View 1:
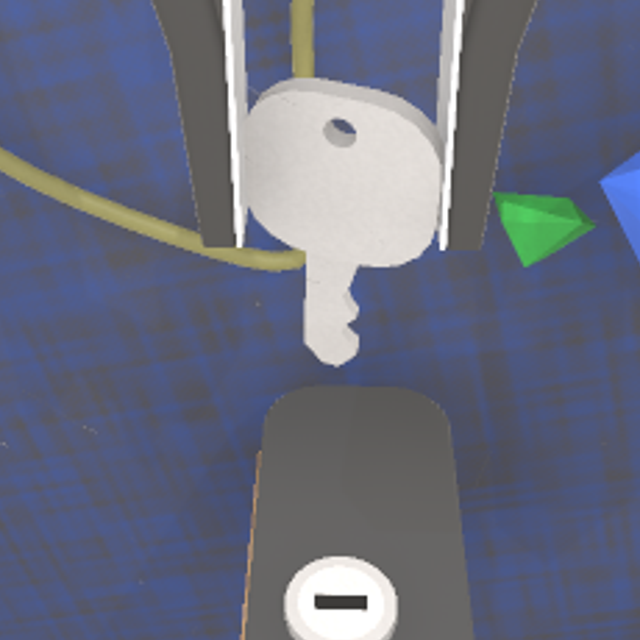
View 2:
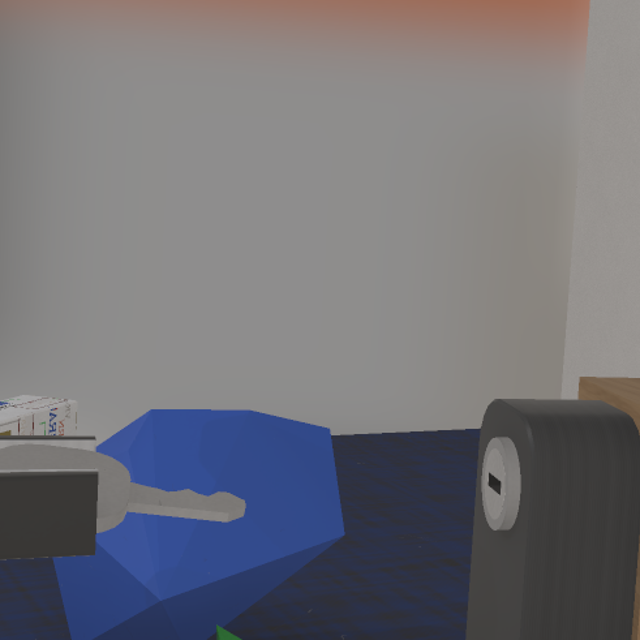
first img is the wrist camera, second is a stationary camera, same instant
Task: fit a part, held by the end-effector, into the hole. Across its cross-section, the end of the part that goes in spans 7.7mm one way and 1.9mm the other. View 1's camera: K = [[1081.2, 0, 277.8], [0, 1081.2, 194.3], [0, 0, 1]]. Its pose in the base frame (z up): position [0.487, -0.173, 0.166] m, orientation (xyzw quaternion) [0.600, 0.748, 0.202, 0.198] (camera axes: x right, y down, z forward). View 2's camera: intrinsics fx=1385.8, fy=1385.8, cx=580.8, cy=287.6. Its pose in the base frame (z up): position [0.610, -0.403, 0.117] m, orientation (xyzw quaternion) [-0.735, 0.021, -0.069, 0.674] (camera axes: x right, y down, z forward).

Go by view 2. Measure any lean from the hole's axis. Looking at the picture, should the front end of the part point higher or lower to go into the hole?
higher
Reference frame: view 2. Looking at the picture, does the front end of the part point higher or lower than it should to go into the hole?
lower
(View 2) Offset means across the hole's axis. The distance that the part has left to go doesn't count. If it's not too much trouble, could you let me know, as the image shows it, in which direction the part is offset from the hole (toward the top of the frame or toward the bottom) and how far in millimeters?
Toward the bottom of the frame, 4.1 mm
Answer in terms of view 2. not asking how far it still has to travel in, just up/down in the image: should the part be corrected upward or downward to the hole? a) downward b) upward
b
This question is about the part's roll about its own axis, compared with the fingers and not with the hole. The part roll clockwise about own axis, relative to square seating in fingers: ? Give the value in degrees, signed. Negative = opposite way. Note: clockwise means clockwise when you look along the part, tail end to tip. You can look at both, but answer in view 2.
16.8
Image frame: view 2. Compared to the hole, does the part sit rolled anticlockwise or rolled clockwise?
clockwise
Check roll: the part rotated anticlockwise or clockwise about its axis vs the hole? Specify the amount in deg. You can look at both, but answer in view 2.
clockwise, 16.7 degrees
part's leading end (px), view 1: (332, 359)
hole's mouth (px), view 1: (340, 602)
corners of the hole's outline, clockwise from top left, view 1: (314, 594), (367, 596), (367, 610), (314, 608)
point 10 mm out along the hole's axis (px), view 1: (341, 560)
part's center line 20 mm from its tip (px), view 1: (337, 252)
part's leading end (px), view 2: (244, 508)
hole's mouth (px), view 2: (494, 483)
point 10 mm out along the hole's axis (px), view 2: (444, 484)
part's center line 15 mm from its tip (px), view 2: (159, 499)
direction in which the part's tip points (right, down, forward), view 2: [0.93, 0.16, 0.33]
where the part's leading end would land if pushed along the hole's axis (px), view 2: (495, 504)
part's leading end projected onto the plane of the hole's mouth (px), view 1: (331, 581)
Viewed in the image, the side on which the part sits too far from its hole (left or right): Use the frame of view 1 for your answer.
Left
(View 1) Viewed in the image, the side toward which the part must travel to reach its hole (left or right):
Right
